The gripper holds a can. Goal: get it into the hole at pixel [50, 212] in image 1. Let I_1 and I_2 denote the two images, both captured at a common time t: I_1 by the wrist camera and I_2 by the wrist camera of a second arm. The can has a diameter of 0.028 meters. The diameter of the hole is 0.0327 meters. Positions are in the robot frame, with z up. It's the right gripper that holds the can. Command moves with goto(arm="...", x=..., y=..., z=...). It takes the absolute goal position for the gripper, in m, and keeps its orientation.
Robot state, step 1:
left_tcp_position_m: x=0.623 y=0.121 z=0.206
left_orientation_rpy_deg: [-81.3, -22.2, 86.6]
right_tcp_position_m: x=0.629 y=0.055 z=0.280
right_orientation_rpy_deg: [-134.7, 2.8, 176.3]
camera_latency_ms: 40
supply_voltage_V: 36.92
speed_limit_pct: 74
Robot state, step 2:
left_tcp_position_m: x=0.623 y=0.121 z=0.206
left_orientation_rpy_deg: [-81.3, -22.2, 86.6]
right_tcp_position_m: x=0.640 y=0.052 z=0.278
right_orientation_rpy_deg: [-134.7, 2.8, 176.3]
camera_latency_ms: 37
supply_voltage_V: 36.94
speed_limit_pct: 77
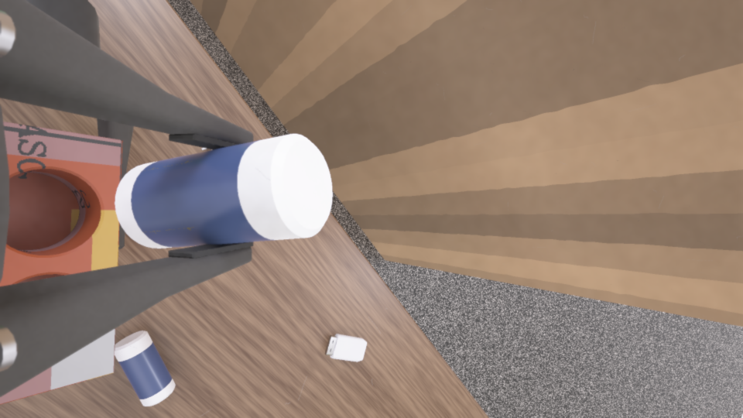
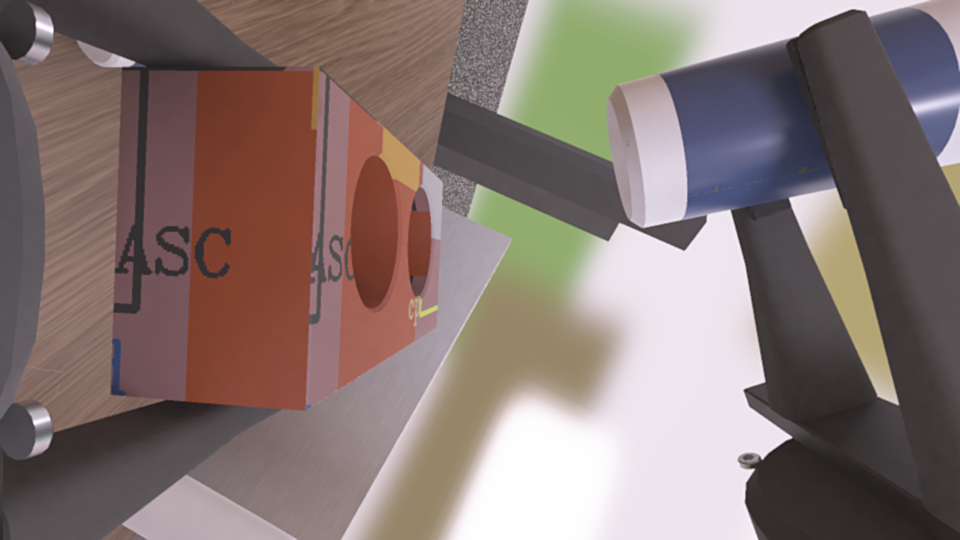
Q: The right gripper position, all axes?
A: x=0.640 y=0.052 z=0.278
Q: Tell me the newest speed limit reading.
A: 77%
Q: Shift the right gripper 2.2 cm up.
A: goto(arm="right", x=0.640, y=0.052, z=0.300)
